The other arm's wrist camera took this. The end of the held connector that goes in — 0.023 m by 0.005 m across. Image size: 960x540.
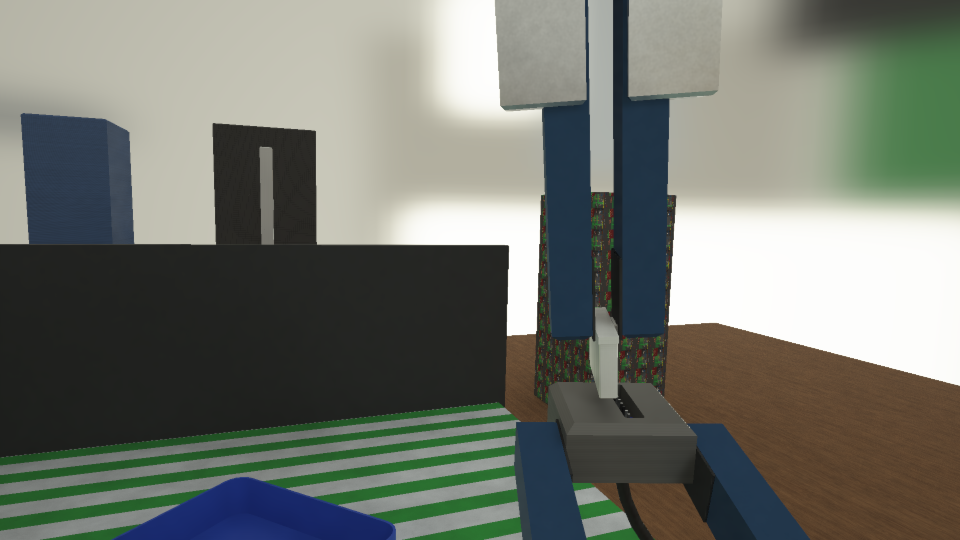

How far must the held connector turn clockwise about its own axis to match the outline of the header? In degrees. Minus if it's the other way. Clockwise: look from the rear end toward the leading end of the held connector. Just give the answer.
-5

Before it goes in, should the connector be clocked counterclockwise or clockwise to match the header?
counterclockwise

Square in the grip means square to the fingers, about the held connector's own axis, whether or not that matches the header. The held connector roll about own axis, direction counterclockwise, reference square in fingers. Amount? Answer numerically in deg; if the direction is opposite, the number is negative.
0

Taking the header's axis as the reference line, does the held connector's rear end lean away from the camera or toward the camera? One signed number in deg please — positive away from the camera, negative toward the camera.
-6

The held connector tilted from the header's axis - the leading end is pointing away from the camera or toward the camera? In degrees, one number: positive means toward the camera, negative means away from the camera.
-6

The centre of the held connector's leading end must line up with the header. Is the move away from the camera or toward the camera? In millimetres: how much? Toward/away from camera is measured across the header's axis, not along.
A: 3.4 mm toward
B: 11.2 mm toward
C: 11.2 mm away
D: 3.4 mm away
A

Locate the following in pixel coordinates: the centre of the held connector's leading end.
(602, 380)

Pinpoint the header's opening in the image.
(623, 399)

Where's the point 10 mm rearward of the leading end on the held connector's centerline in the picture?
(602, 349)

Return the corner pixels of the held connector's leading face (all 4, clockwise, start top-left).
(589, 364), (605, 363), (617, 398), (599, 399)

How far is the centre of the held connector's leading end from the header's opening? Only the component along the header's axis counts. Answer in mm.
4.0 mm

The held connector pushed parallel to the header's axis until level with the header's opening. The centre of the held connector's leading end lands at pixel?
(601, 392)
